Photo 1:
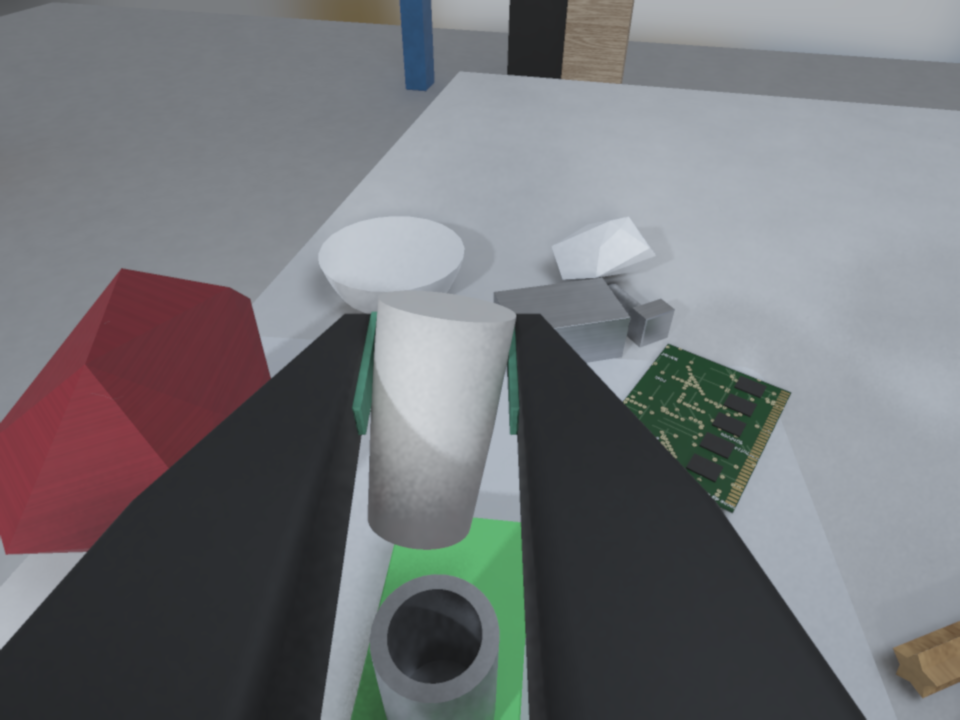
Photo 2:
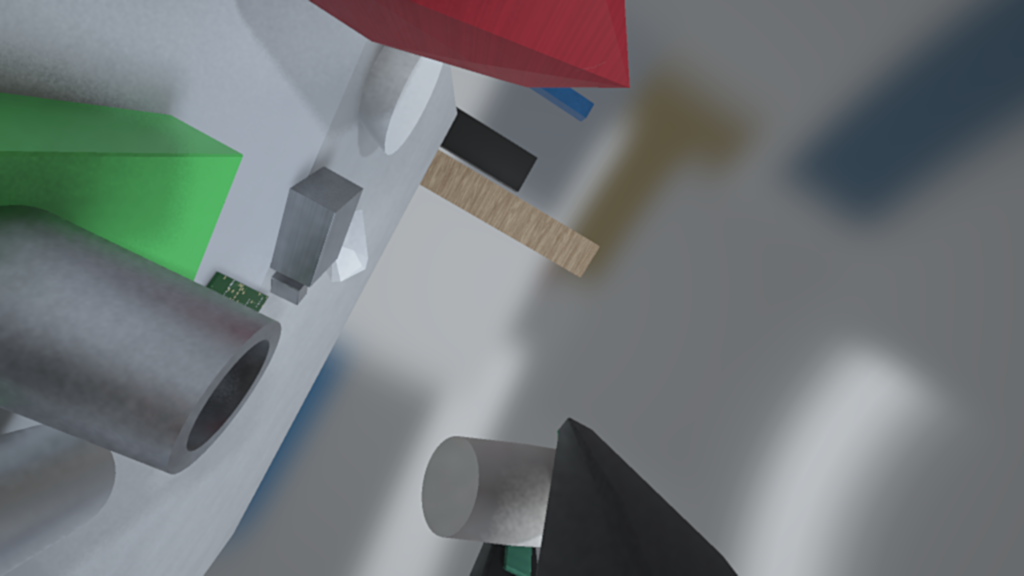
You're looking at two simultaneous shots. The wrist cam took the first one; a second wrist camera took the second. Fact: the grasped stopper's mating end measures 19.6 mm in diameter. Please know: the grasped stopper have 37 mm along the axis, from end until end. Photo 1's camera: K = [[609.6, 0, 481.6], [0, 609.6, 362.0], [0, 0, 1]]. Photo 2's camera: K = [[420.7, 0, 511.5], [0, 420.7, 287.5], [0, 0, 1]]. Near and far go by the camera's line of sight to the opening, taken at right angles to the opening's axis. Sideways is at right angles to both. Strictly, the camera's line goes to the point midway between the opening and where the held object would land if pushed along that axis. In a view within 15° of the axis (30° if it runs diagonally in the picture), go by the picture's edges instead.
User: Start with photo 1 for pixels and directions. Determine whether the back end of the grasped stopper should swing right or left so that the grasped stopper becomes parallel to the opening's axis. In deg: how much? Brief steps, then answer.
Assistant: Leading end at [419, 519]
30 mm back along its center line: [442, 347]
If it were straight, that would be at [406, 389]
The difference has a component of 42.1 px right
At about 6.98 px/mm, that's 42.1 / 6.98 = 6.0 mm
Its back end leans asin(6.0 / 30) = 12° that way, so its leading end points left
Answer: Left, 12°
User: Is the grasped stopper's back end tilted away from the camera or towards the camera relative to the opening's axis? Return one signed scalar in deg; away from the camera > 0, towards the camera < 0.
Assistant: 24
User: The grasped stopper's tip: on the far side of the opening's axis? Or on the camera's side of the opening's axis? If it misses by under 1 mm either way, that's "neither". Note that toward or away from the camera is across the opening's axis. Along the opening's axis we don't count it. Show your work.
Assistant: Photo 1: leading end at [419, 519], opening at [434, 633]
Photo 2: leading end at [448, 483], opening at [232, 392]
Let g be the gap along the axis, d the offset away from photo 1's camera, and s the offset to the right in photo 1
s ≈ -0.8 mm
In photo 1 it looks 17.6 mm out along the axis: 0.43 g + 0.9 d + 0.01 s = 17.6
In photo 2 it looks 39.8 mm out along the axis: 0.98 g + 0.12 d + 0.18 s = 39.8
Solving: g = 40.7 mm, d = 0.1 mm
Answer: neither
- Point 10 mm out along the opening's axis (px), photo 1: [432, 610]
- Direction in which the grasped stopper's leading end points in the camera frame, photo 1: [-0.14, 0.95, 0.27]
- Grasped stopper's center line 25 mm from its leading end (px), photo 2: [538, 494]
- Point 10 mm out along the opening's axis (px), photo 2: [288, 417]
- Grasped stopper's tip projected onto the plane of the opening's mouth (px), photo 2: [233, 389]
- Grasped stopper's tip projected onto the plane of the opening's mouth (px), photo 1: [431, 633]
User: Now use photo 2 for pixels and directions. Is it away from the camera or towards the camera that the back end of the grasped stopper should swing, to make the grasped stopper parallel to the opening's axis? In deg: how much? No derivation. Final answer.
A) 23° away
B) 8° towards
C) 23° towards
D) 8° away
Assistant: C
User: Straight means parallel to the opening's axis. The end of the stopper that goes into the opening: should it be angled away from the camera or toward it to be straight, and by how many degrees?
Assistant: Away from the camera, 23°
